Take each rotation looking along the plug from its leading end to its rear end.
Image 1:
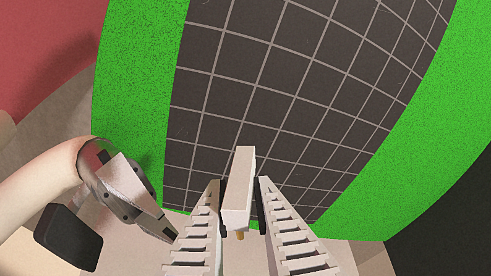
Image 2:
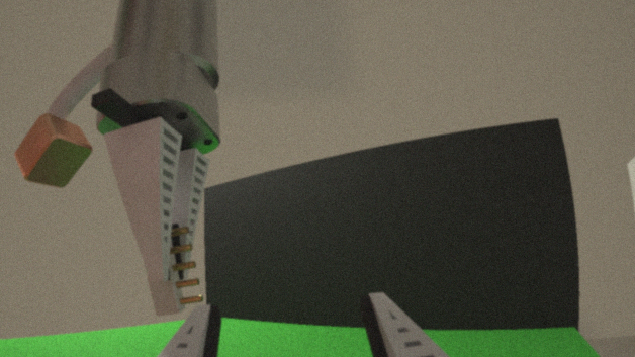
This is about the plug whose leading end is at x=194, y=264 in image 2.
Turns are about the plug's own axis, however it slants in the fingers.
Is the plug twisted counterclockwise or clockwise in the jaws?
Counterclockwise

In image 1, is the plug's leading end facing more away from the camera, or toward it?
Away
